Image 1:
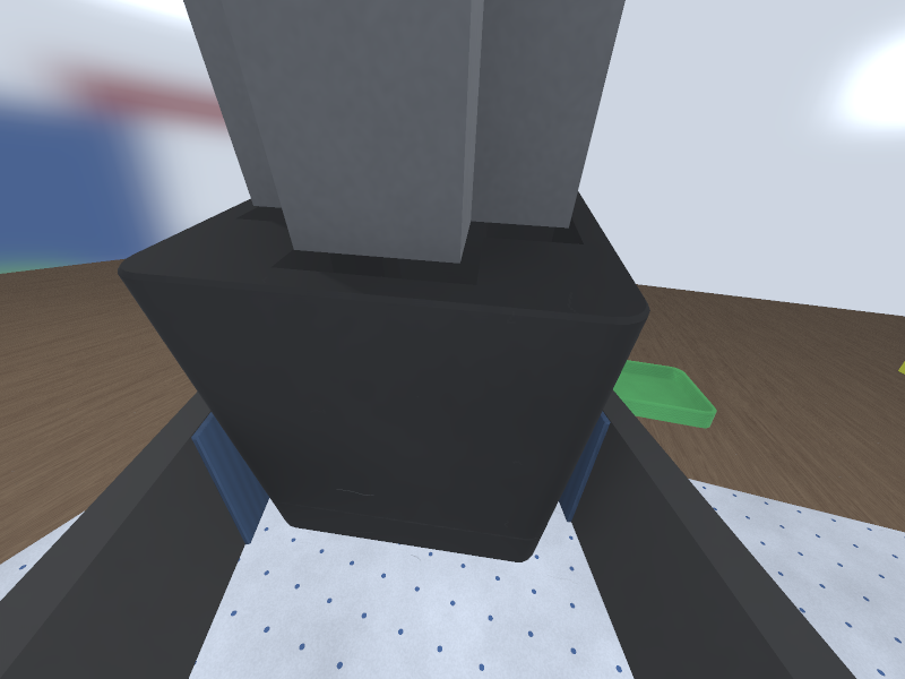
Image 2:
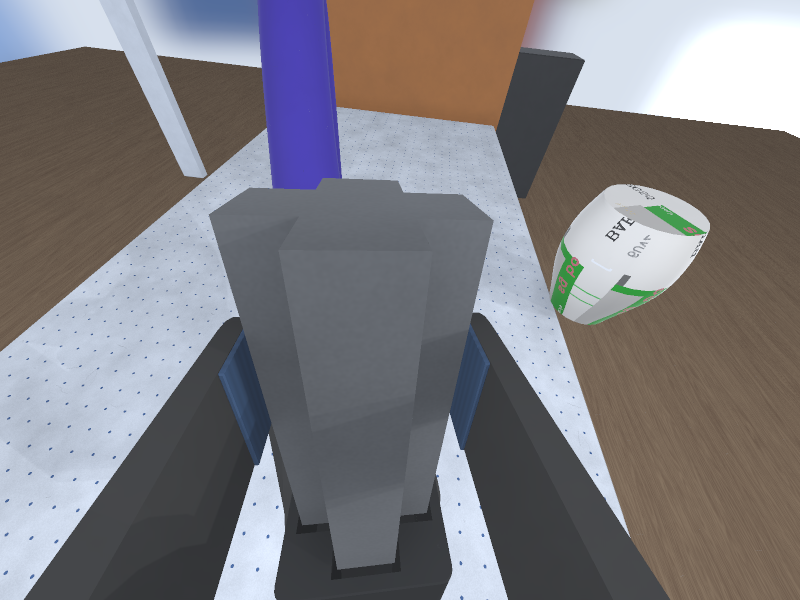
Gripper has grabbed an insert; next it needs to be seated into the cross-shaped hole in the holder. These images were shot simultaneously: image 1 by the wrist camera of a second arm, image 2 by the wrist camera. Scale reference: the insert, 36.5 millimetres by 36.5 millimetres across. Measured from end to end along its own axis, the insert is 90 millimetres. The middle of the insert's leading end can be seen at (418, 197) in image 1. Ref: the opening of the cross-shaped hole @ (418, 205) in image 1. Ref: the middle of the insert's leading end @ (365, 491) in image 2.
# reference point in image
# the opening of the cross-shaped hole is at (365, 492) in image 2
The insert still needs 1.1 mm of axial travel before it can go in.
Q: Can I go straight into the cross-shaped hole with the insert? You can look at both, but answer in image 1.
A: Yes. It's lined up and straight, so push it straight in.
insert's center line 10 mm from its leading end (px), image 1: (414, 104)
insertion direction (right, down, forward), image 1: [-0.03, 0.78, 0.63]
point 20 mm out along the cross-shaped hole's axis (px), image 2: (365, 458)
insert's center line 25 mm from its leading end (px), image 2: (364, 446)
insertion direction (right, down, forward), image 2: [-0.05, 0.84, 0.54]
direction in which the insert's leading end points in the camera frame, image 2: [-0.05, 0.84, 0.54]
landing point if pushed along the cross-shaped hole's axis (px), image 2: (365, 492)
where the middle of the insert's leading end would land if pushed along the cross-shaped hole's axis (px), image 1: (418, 205)
